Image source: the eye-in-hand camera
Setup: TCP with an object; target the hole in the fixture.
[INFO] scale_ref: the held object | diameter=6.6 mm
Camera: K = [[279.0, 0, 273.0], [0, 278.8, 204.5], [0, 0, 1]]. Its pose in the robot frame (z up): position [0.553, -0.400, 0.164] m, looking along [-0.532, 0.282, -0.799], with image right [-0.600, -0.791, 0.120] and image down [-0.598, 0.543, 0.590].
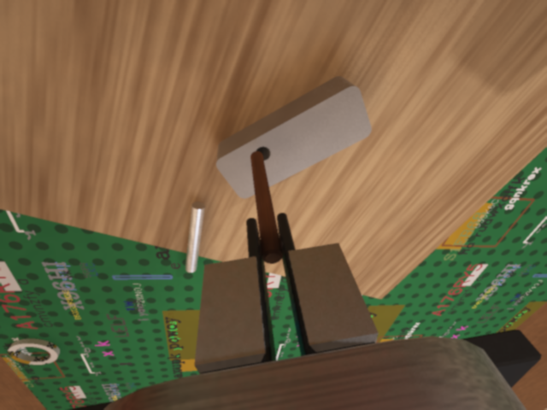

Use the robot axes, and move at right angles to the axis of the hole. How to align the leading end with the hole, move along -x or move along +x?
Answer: -x
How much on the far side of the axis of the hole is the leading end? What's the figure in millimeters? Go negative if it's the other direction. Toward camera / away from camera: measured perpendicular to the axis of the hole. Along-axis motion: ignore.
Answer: -3
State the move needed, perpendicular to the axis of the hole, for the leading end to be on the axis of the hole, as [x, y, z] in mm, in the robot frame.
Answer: [-4.6, -1.4, 0.0]
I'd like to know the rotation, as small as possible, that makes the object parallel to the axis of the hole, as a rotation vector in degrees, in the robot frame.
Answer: [0, 0, 0]
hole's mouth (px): [262, 153]
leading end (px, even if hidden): [256, 156]
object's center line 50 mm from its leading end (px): [266, 215]
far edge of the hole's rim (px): [264, 160]
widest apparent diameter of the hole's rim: 16 px
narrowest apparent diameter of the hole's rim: 14 px
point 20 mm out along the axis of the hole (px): [266, 171]
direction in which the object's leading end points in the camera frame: [-0.12, -0.59, 0.80]
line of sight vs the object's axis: 27°
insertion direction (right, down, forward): [-0.12, -0.59, 0.80]
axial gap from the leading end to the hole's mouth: 8 mm
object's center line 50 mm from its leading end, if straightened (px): [266, 215]
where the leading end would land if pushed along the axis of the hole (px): [255, 149]
